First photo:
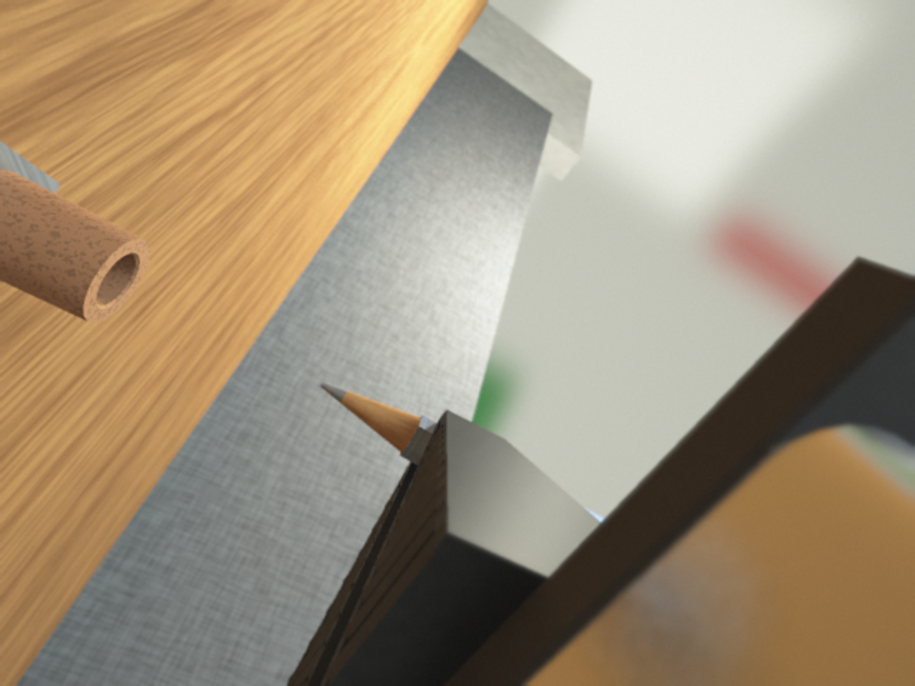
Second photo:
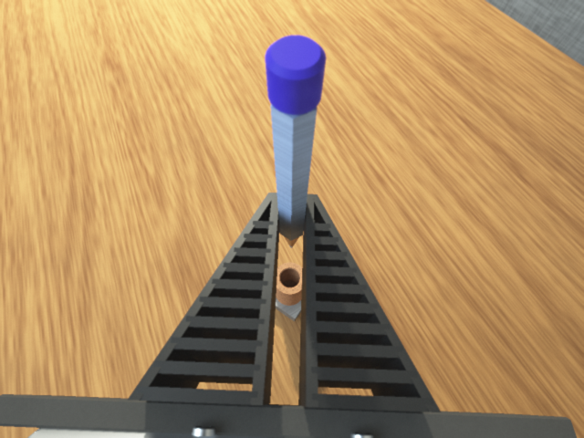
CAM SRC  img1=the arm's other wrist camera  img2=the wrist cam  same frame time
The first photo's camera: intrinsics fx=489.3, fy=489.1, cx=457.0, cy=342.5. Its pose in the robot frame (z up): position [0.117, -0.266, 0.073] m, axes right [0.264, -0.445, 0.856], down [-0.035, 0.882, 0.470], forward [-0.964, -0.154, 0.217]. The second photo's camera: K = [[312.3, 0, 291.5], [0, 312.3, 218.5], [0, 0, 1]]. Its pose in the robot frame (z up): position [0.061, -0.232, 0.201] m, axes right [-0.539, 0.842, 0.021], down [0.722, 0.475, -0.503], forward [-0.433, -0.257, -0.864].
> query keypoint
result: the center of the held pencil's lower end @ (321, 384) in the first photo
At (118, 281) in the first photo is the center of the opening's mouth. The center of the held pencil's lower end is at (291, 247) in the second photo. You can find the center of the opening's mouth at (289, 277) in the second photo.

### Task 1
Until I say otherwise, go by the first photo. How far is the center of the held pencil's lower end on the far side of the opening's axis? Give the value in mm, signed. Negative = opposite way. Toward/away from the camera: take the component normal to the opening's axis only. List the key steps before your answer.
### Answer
The first photo: leading end at (321, 384), opening at (118, 281)
The second photo: leading end at (291, 247), opening at (289, 277)
Let g be the gap along the axis, d the offset away from the first photo's camera, and s the offset downward in the first photo
s ≈ 0.6 mm
In the first photo it looks 40.0 mm out along the axis: 0.93 g + 0.36 d = 40.0
In the second photo it looks 13.4 mm out along the axis: 0.33 g + 0.79 d - 0.51 s = 13.4
Solving: g = 43.3 mm, d = -0.7 mm
Answer: -0.7
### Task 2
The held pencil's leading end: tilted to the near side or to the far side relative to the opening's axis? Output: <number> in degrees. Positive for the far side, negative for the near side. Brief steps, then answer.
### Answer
If it were straight, the held pencil would be seen about 91° from end-on
It's seen about 85° from end-on
Its tail end leans 91 - 85 = 6° to the near side, so its leading end points to the far side
Answer: 6
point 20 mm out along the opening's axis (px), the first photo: (218, 330)
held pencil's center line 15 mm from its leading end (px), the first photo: (383, 419)
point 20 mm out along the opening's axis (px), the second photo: (290, 264)
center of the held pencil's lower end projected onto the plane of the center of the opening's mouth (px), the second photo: (289, 279)
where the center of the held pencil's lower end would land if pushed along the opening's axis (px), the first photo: (115, 282)
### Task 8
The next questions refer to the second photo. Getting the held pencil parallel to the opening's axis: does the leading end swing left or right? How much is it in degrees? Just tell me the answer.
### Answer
0°
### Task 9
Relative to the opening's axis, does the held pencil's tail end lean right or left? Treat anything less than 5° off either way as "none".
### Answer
none
